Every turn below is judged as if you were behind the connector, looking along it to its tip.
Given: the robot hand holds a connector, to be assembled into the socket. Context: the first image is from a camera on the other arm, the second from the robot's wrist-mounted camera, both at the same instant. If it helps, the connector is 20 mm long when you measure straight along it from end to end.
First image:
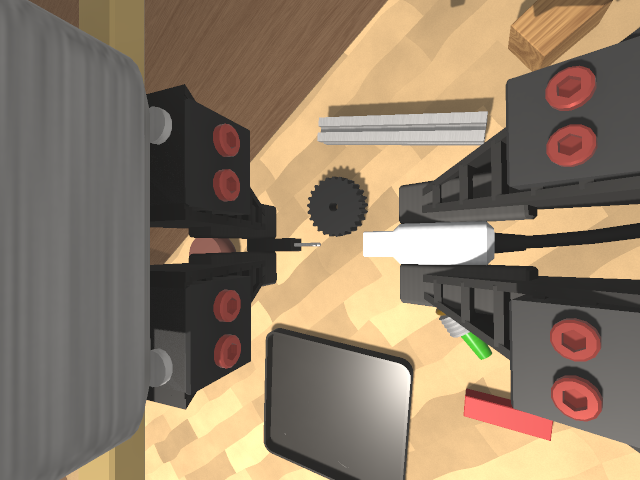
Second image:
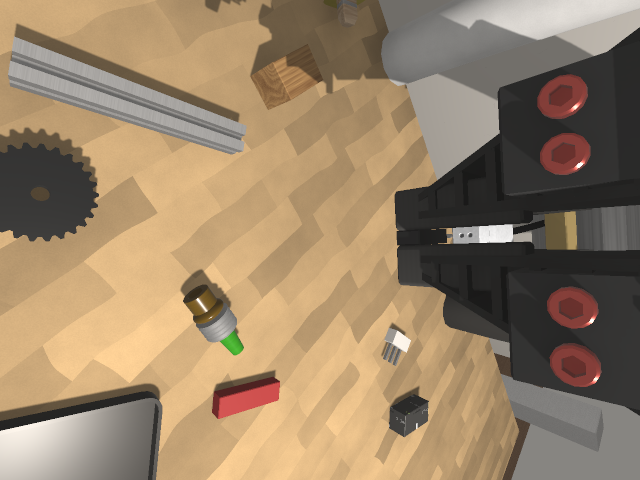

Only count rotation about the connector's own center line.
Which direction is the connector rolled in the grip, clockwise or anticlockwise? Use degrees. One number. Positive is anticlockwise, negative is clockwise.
0
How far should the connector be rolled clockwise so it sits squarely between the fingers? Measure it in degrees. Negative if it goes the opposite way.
0
